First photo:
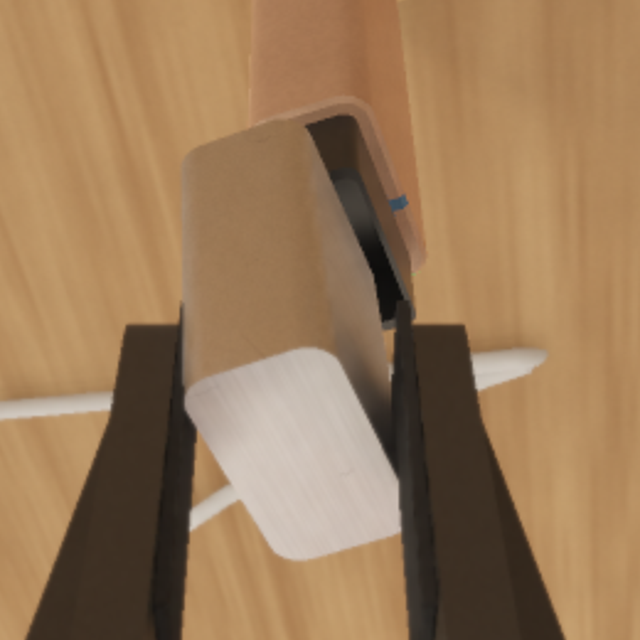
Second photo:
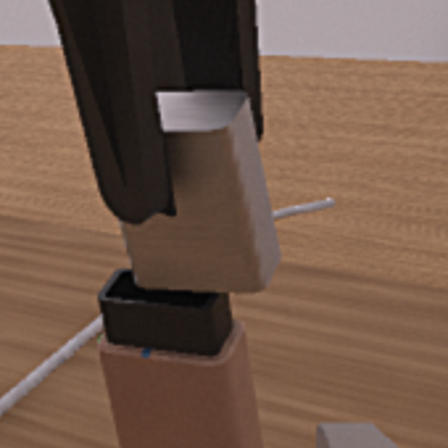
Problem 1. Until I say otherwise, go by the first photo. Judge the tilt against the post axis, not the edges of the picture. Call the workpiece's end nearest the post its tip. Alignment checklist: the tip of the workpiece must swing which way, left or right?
right
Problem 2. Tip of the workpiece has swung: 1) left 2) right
1
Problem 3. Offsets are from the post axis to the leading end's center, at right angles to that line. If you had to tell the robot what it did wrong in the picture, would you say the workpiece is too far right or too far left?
I'd say it's too far left.
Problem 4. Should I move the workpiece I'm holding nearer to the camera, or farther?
I should move it farther.
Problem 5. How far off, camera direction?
6 mm too close to the camera.
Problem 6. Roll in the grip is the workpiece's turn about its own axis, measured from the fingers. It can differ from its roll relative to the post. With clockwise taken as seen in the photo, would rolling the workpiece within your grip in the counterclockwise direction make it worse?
Yes
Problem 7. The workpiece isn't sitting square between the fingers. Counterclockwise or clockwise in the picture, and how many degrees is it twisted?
Counterclockwise, 20°
